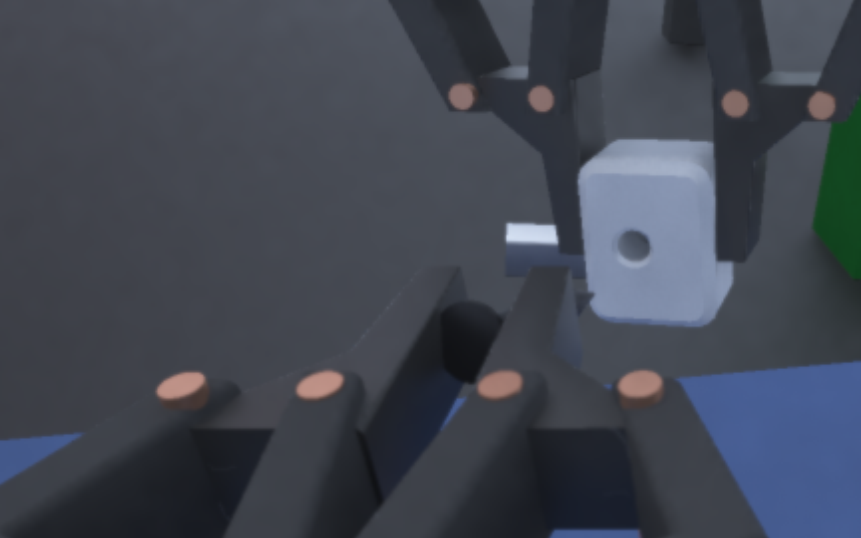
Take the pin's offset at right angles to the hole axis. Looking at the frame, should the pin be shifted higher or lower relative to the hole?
Lower
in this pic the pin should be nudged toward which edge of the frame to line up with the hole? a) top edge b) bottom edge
b
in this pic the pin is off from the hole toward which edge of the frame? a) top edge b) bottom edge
a
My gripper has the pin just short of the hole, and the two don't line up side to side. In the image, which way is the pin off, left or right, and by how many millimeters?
Right, 2 mm
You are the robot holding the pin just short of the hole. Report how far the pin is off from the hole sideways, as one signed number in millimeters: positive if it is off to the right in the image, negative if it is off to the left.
+2 mm
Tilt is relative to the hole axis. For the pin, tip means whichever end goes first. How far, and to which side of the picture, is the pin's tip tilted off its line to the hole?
9° to the right
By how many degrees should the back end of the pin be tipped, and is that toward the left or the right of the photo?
9°, toward the right.
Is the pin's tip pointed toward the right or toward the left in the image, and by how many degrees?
Toward the right, 9°
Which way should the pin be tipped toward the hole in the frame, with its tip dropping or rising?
rising
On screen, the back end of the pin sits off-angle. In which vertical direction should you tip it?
Down
